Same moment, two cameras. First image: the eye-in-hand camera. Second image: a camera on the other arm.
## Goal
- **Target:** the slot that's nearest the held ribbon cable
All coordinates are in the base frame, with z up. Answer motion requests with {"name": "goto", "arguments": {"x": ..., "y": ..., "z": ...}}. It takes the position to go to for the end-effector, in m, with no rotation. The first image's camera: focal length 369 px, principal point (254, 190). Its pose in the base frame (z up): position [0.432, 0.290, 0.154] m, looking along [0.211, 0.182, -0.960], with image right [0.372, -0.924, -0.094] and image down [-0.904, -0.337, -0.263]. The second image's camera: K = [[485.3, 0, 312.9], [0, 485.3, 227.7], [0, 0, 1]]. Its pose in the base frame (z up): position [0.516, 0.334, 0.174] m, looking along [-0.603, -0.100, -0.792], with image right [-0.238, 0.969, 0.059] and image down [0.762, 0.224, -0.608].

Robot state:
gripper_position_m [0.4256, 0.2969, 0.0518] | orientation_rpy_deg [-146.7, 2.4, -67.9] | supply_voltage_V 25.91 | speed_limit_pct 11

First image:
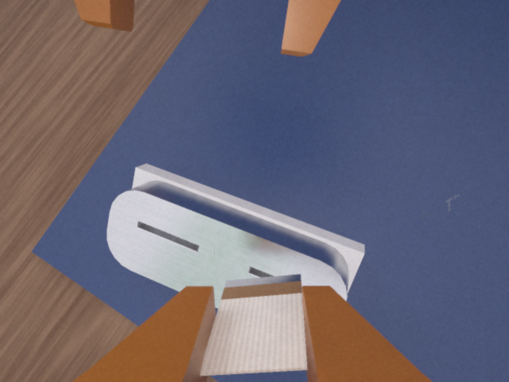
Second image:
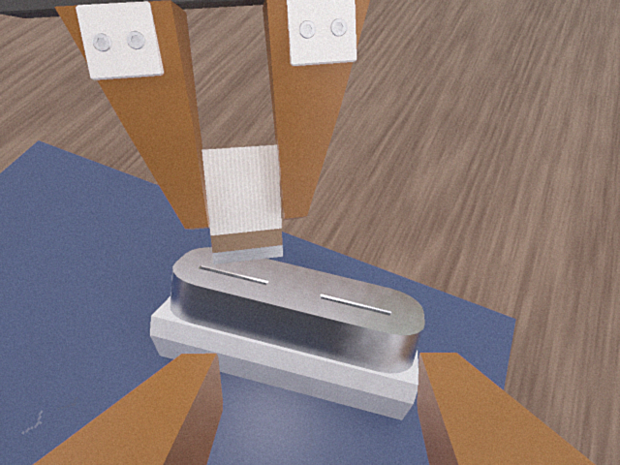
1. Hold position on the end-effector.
{"name": "goto", "arguments": {"x": 0.4256, "y": 0.2969, "z": 0.0518}}
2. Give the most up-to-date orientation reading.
[-146.7, 2.4, -67.9]
